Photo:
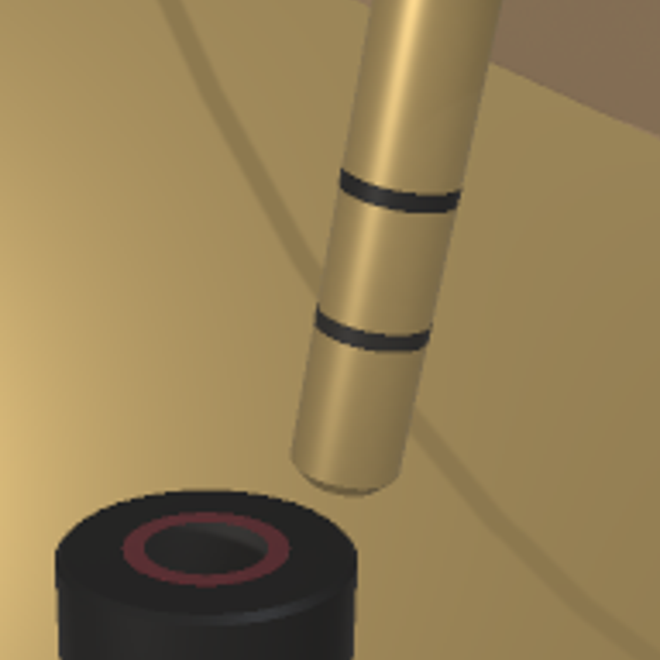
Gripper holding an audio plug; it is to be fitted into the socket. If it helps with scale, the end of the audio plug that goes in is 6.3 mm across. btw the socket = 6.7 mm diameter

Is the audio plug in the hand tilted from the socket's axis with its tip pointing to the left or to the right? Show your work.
Tip at (341, 478)
20 mm back along its center line: (412, 124)
If it were straight, that would be at (357, 117)
The difference has a component of 54.4 px to the right
At about 19.53 px/mm, that's 54.4 / 19.53 = 2.8 mm
Its tail end leans asin(2.8 / 20) = 8° that way, so its tip points to the left
So: left
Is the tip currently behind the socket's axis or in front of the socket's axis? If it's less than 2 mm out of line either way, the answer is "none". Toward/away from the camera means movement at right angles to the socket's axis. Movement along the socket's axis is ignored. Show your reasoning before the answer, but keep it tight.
Tip at (341, 478), socket at (206, 548)
Gap along the axis ≈ 0.5 mm
Pushed straight in, it lands at (341, 486)
Its miss has a component of 64.1 px away from the viewer
Scale that way ≈ 7.47 px/mm
Offset = 64.1 / 7.47 = 8.6 mm
So: behind
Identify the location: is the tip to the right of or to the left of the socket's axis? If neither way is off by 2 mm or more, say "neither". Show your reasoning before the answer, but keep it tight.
Tip at (341, 478), socket at (206, 548)
Gap along the axis ≈ 0.5 mm
Pushed straight in, it lands at (341, 486)
Its miss has a component of 133.6 px to the right
Scale that way ≈ 17.98 px/mm
Offset = 133.6 / 17.98 = 7.4 mm
So: right
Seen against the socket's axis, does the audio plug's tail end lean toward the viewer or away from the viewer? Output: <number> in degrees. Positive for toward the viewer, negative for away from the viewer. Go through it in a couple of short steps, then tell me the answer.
If it were straight, the audio plug would be seen about 67° from end-on
It's seen about 65° from end-on
Its tail end leans 67 - 65 = 2° toward the viewer, so its tip points away from the viewer
So: 2
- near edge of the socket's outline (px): (203, 575)
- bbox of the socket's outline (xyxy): [144, 522, 268, 575]
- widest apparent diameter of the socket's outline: 124 px
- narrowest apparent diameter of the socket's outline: 54 px
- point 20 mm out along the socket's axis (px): (206, 166)
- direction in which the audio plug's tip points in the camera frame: [-0.14, 0.81, 0.57]
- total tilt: 8°
